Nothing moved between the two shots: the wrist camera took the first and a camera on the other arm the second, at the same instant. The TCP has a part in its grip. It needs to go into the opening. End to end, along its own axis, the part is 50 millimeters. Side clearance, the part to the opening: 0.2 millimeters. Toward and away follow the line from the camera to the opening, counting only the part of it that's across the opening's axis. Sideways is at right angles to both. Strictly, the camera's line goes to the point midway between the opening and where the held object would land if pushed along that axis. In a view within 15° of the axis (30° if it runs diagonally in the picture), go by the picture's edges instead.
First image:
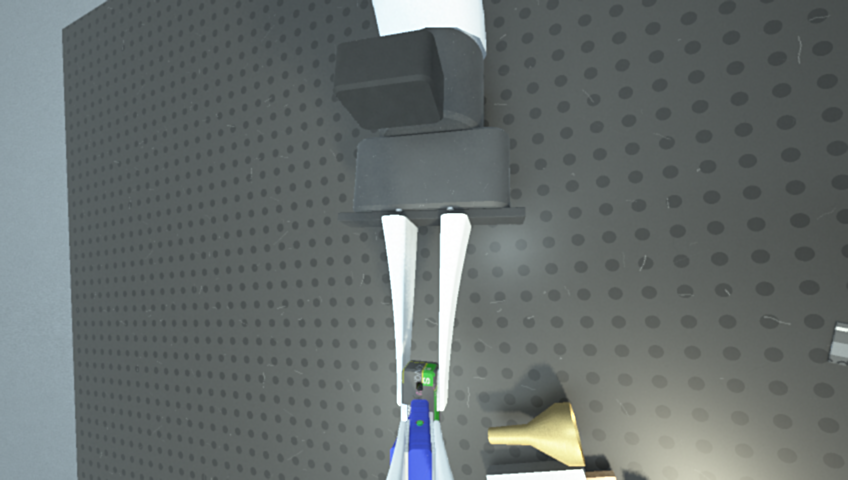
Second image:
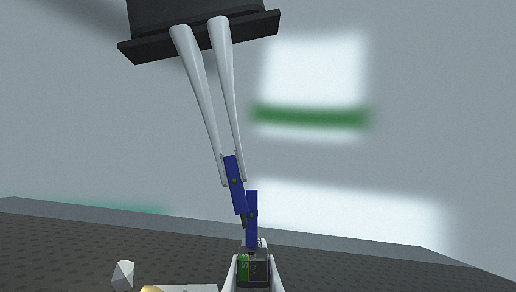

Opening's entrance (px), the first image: [419, 386]
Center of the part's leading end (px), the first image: [419, 403]
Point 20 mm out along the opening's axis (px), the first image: [410, 402]
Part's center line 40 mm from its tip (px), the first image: [420, 451]
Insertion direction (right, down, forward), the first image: [0.25, 0.02, 0.97]
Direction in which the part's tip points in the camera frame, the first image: [0.01, 0.00, 1.00]
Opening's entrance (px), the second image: [251, 253]
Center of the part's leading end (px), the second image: [245, 227]
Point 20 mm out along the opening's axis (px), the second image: [251, 221]
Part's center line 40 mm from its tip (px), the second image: [232, 170]
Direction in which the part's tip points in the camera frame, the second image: [0.24, 0.96, -0.17]
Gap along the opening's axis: 16 mm
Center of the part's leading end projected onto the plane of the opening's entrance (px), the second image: [245, 252]
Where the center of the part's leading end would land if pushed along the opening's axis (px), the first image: [426, 390]
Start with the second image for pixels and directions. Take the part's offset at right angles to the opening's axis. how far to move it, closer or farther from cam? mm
closer, 2 mm
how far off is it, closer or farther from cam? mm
farther, 2 mm
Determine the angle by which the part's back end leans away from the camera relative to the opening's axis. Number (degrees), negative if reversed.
1
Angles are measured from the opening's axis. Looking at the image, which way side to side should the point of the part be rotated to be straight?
Left
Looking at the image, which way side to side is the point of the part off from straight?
Right
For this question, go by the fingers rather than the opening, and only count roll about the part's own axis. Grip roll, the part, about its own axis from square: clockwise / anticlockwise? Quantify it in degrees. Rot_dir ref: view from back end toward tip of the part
Hard to tell from this view: somewhere between 22° clockwise and 6° anticlockwise. A closer look or another angle would help.
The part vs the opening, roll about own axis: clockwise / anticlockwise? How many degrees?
Hard to tell from this view: somewhere between 24° clockwise and 5° anticlockwise. I'd look again from closer, or from another side.
